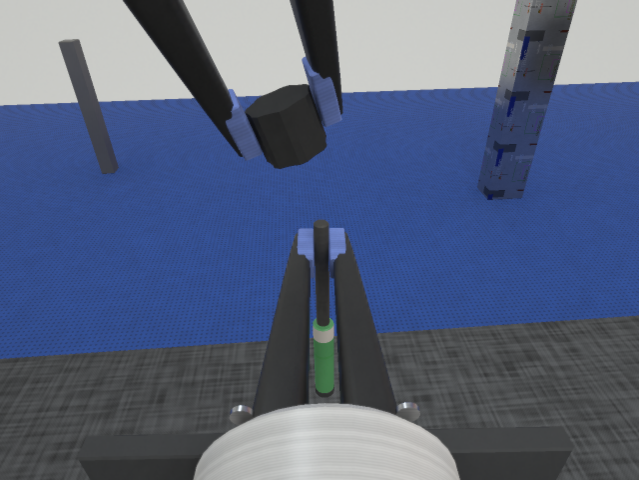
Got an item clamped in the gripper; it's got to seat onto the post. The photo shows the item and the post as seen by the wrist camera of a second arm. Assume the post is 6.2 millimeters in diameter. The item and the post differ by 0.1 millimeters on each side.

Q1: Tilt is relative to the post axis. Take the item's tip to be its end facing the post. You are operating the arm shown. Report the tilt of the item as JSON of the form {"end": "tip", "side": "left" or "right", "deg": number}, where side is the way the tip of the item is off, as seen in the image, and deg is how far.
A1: {"end": "tip", "side": "right", "deg": 18}

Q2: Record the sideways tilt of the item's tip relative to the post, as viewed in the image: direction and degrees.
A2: Right, 18°

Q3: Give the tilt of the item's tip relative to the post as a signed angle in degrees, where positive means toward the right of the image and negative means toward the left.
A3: +18°

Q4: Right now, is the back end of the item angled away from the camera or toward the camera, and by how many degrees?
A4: Toward the camera, 4 degrees

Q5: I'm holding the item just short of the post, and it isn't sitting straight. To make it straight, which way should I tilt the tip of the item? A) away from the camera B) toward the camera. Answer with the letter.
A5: B

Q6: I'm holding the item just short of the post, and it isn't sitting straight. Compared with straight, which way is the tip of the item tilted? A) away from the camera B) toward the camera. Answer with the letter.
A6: A

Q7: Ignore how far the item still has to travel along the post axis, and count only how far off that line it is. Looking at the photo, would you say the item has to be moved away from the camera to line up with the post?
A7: No

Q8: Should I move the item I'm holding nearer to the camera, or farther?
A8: I should move it nearer.

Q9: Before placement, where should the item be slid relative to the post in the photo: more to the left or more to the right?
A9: It should be slid more to the right.

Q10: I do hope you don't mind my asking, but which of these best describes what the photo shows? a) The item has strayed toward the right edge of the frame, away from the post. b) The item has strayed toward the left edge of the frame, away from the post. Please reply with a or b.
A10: b

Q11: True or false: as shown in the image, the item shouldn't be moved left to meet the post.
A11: True
